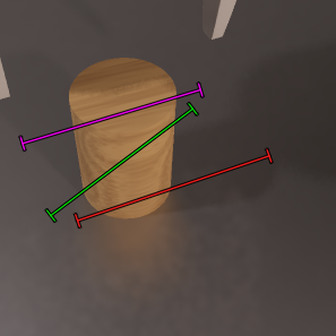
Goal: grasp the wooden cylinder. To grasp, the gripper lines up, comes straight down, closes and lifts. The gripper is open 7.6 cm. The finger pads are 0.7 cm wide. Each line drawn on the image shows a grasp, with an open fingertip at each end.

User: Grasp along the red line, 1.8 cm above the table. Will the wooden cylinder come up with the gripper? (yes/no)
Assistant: no
